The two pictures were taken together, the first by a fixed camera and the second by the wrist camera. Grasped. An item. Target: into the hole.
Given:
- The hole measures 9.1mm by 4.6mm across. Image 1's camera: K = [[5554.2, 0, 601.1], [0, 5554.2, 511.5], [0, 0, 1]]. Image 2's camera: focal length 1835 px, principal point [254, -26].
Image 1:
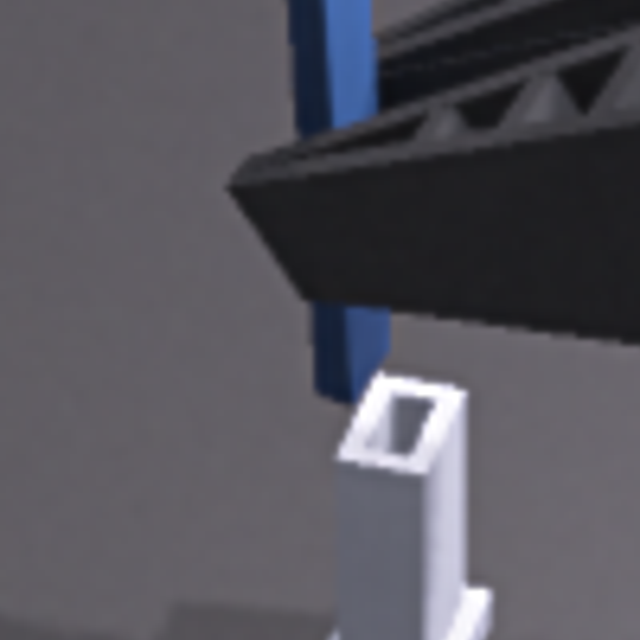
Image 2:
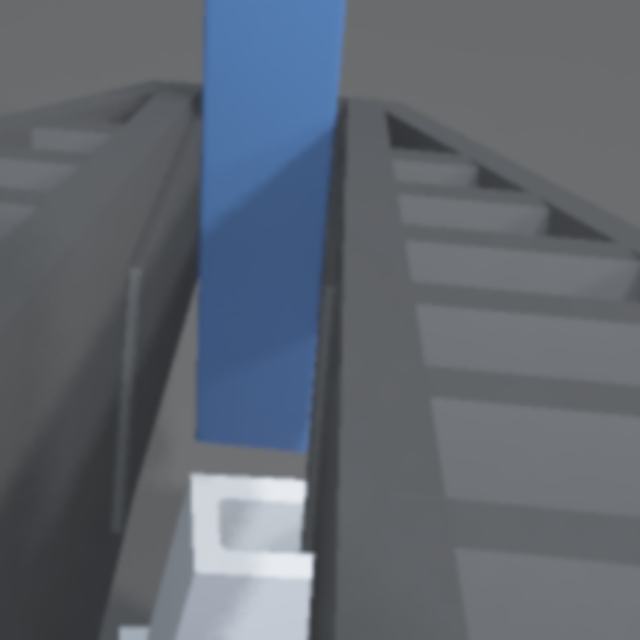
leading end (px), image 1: [353, 371]
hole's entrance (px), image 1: [400, 424]
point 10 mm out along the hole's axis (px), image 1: [400, 336]
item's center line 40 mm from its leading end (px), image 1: [331, 43]
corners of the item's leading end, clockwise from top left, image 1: [354, 335], [392, 347], [352, 408], [314, 395]
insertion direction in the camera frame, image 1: [-0.02, 0.78, 0.63]
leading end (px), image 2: [253, 425]
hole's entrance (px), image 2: [277, 526]
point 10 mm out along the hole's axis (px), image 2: [303, 447]
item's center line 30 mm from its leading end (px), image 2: [268, 140]
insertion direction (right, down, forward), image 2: [-0.18, 0.76, 0.62]
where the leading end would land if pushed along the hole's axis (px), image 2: [235, 485]
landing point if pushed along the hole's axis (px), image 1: [354, 437]
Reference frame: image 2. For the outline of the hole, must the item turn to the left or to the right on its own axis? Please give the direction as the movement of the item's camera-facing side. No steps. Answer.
right
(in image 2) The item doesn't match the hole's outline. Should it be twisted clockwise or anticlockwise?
anticlockwise
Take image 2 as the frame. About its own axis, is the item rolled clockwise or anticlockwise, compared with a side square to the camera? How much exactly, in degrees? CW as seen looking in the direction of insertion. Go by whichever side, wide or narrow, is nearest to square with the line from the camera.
clockwise, 3°
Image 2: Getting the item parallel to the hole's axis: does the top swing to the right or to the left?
right
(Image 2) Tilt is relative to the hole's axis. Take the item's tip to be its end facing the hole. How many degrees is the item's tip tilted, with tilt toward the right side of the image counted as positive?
8°
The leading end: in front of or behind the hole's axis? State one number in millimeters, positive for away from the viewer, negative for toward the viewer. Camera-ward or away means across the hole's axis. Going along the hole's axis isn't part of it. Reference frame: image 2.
2
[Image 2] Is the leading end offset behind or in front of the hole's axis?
behind
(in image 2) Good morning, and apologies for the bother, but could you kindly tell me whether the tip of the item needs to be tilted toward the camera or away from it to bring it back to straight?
Toward
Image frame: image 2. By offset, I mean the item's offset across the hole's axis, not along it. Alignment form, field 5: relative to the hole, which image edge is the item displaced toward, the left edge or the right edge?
Left edge
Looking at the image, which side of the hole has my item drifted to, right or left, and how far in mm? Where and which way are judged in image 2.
Left, 4 mm
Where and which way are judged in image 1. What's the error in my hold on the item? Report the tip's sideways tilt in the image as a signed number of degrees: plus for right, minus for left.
2°
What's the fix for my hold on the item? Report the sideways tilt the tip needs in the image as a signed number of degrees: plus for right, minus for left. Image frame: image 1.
-2°
